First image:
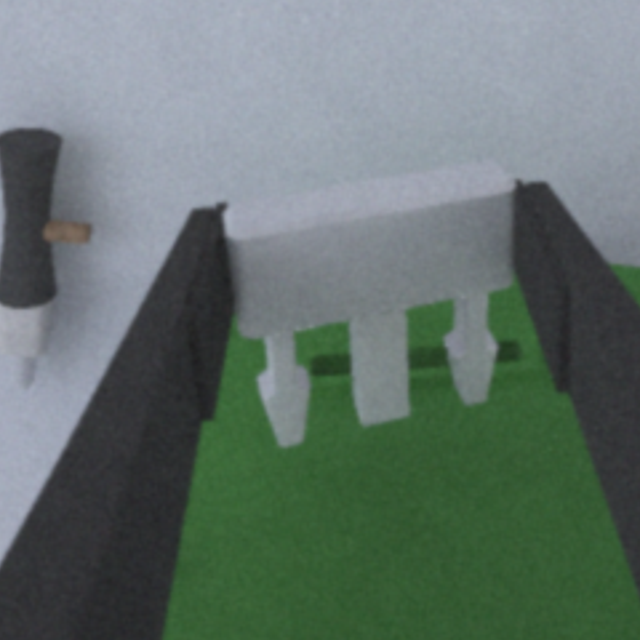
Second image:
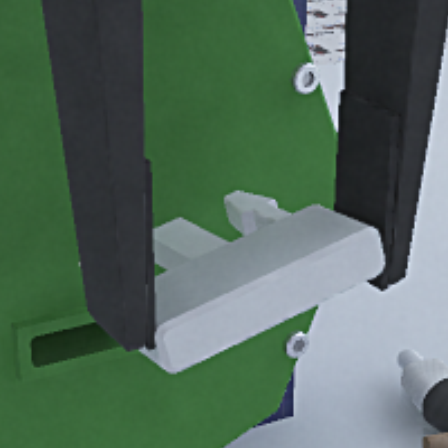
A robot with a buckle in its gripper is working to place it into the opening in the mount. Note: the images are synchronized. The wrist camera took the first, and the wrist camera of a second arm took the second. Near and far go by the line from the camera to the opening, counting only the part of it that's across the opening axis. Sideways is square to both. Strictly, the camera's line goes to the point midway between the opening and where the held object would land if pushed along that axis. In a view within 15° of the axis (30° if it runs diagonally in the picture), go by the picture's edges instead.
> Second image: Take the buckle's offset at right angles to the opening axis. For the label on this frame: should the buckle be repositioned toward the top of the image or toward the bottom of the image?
Bottom

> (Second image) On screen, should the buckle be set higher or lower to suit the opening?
lower

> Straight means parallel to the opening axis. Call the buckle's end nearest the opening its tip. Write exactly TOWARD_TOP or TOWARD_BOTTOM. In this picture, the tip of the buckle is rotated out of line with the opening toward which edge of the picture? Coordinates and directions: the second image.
TOWARD_BOTTOM

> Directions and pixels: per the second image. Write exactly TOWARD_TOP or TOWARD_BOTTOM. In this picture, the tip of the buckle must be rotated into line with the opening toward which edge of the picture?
TOWARD_TOP

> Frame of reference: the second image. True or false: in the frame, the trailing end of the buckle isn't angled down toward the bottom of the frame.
True

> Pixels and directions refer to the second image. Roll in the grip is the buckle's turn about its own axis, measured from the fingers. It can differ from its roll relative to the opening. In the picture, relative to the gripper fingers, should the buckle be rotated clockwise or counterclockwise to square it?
It should be rotated clockwise.

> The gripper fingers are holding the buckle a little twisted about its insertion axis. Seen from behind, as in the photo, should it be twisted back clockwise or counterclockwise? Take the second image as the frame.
Clockwise

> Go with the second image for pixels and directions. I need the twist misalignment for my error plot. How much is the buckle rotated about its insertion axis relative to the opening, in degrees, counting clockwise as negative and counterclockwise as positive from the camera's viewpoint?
12°

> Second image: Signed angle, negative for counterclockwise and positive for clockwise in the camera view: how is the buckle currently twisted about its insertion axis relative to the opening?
-12°

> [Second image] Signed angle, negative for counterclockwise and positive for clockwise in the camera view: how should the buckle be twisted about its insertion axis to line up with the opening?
12°

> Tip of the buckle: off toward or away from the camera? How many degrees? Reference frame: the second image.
Away, 6°

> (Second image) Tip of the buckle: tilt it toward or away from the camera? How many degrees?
Toward, 6°
